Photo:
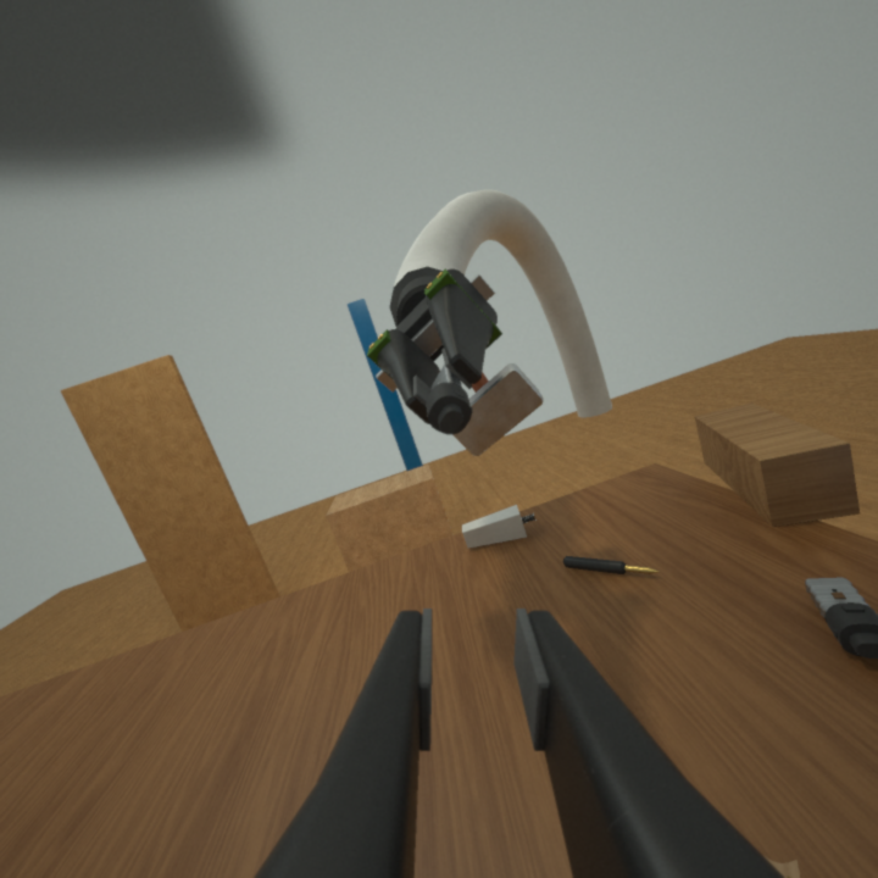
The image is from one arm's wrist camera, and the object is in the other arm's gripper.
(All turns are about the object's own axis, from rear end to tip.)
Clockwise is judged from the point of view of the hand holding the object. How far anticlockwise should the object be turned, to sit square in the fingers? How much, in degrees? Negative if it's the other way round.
17
